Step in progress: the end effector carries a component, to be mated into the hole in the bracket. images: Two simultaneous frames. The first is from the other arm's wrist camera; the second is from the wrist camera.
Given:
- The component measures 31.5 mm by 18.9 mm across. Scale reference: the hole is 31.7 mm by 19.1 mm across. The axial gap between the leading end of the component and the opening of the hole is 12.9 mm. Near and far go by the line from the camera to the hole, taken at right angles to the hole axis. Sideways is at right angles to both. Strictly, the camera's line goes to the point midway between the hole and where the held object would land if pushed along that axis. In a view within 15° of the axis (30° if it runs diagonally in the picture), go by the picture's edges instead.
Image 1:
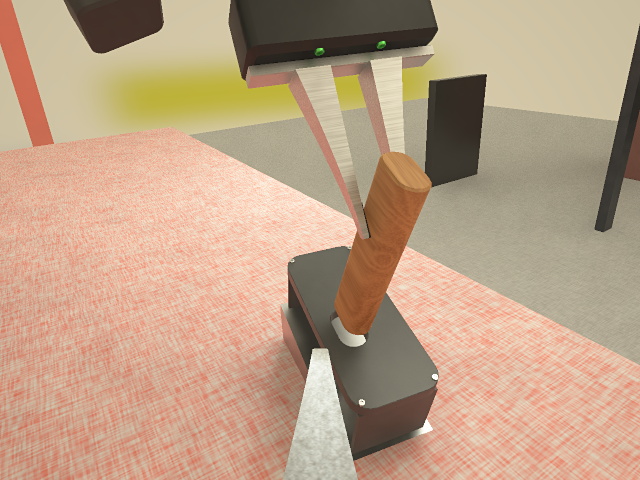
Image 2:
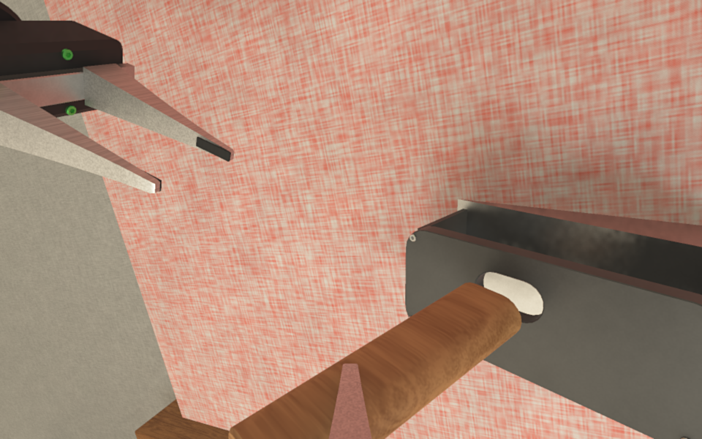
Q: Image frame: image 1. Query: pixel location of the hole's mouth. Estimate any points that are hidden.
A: (348, 326)
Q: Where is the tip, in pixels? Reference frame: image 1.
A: (351, 315)
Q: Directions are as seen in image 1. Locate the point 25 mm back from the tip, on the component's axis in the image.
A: (361, 290)
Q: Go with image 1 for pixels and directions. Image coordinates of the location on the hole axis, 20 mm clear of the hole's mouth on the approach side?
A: (351, 306)
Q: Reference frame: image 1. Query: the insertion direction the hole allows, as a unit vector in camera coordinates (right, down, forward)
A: [-0.05, 0.78, 0.62]
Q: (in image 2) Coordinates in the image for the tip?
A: (489, 306)
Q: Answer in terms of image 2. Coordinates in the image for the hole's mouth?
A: (506, 296)
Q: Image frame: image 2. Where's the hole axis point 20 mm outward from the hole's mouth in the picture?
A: (484, 314)
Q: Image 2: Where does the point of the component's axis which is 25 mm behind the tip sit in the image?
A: (452, 332)
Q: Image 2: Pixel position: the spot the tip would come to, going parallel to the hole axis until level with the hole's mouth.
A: (503, 295)
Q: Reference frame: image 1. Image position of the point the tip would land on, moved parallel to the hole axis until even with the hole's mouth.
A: (350, 328)
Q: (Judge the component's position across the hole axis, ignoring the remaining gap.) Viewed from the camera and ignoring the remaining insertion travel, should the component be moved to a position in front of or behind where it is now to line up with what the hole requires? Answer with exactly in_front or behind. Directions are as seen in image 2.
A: in_front
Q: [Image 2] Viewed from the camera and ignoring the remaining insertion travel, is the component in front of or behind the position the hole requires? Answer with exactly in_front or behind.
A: behind
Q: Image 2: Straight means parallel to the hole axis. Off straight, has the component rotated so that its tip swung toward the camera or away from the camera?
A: Toward the camera
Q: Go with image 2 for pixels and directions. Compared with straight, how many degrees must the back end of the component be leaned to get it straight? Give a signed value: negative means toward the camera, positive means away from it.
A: -8°
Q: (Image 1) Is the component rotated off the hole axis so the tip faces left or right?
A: left
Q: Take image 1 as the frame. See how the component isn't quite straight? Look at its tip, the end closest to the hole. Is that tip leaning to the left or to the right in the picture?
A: Left
